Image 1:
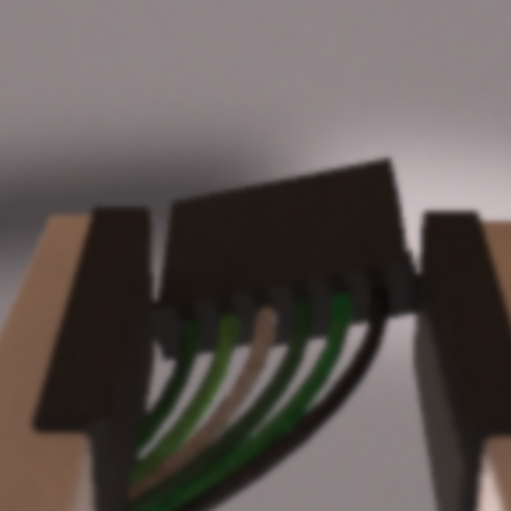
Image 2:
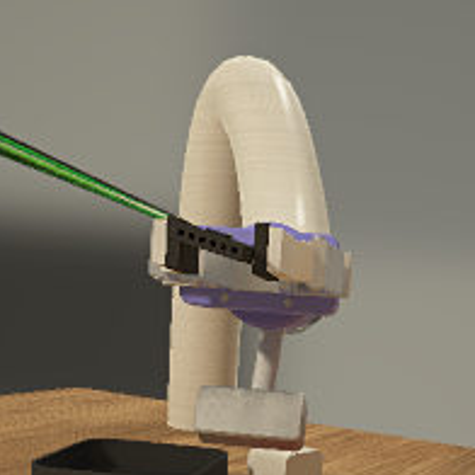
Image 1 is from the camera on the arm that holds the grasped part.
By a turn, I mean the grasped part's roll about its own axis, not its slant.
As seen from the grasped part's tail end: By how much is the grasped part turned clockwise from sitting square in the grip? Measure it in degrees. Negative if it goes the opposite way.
-14
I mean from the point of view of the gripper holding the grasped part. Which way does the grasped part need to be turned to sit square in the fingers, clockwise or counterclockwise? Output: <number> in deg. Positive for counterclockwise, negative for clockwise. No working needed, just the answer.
-14
